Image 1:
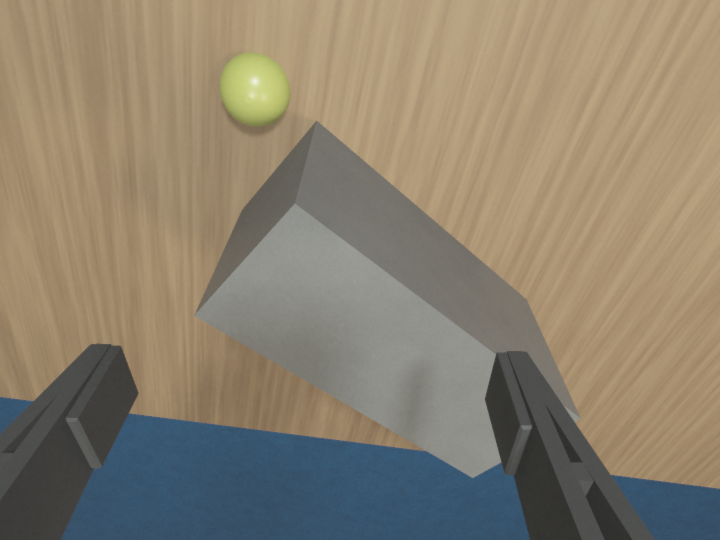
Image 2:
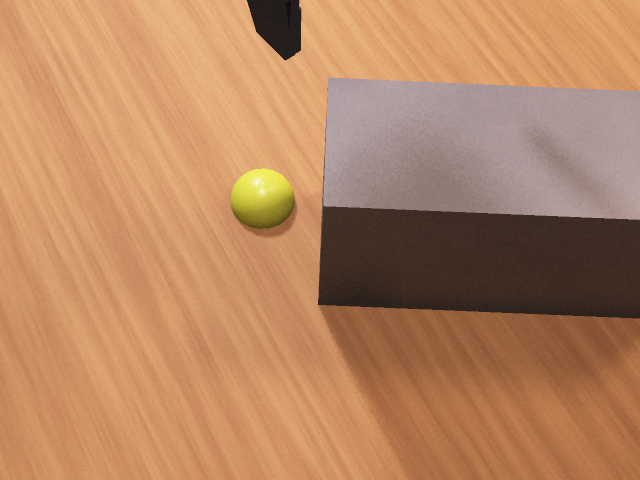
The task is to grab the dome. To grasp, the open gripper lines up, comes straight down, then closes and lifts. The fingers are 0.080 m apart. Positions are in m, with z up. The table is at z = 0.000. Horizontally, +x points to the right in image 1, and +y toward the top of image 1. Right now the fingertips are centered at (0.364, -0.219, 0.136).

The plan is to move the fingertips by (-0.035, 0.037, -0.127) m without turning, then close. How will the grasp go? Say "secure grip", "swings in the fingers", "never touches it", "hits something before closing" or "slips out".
slips out

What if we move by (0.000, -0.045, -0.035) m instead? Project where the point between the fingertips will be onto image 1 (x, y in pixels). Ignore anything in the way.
(328, 388)

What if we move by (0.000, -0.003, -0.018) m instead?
(317, 328)

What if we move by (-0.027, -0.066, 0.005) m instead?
(231, 539)

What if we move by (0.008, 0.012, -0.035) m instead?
(350, 242)

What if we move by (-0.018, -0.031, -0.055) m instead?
(280, 317)

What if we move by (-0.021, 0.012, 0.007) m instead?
(199, 354)

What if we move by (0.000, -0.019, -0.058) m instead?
(329, 284)
